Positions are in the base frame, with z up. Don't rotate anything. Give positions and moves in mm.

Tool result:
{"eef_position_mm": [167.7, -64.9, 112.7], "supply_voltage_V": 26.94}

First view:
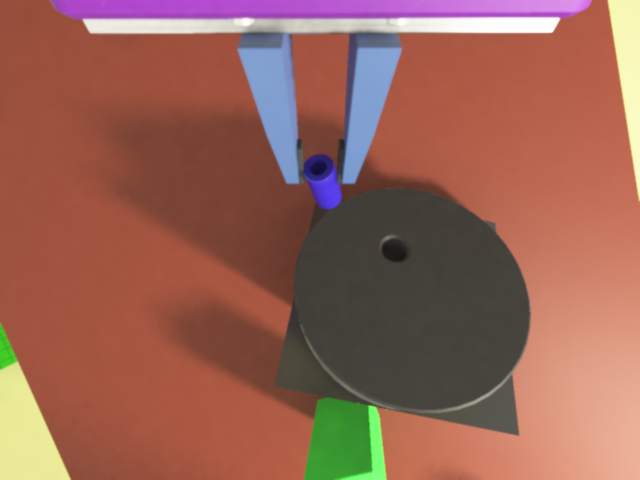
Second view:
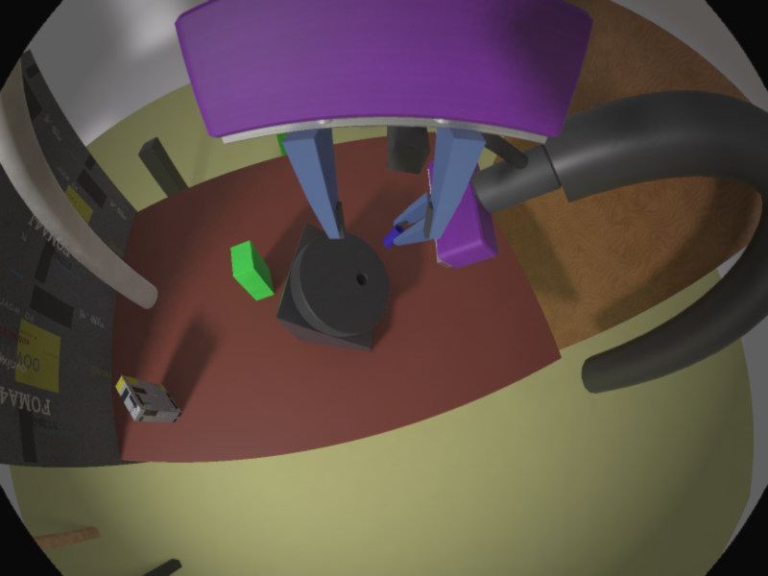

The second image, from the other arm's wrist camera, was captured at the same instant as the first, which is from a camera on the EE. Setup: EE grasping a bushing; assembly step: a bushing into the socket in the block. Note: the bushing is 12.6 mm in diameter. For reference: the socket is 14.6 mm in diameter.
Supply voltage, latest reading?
26.94 V
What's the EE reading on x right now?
167.7
